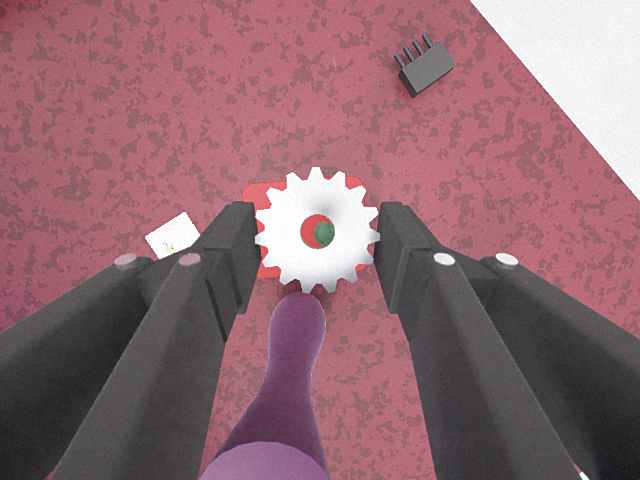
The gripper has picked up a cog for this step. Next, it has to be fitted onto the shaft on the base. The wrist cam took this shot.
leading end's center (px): x=317, y=230
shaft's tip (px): x=325, y=234
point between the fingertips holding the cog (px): x=317, y=232
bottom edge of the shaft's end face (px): x=325, y=241
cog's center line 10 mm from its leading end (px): x=317, y=231
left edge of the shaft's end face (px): x=317, y=234
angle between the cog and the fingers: 28°
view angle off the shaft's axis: 4°
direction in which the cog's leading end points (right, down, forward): [-0.01, -0.08, 1.00]
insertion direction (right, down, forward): [-0.01, -0.08, 1.00]
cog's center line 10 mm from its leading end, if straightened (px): x=317, y=232
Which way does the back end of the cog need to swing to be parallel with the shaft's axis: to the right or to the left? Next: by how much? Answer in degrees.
0°
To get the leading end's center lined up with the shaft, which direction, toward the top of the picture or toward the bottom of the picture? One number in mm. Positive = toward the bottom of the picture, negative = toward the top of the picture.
3
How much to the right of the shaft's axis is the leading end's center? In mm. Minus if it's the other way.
-4
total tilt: 0°
